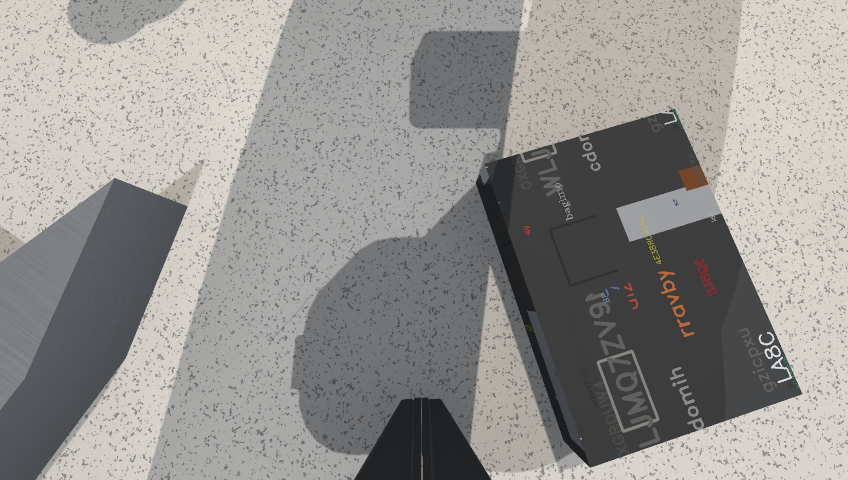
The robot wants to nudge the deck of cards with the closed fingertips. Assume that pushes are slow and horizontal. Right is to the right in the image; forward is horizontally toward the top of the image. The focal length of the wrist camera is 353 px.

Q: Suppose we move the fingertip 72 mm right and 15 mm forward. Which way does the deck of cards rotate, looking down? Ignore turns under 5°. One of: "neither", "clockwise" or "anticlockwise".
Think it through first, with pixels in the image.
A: The push goes from (421, 419) to (654, 367).
In the image, it goes mostly right.
The center of mass is at (619, 275). Projected to the push's height, it's at (611, 276).
The push's line passes below the center of mass.
Pushing right, below the center of mass, turns it counterclockwise.
Answer: anticlockwise
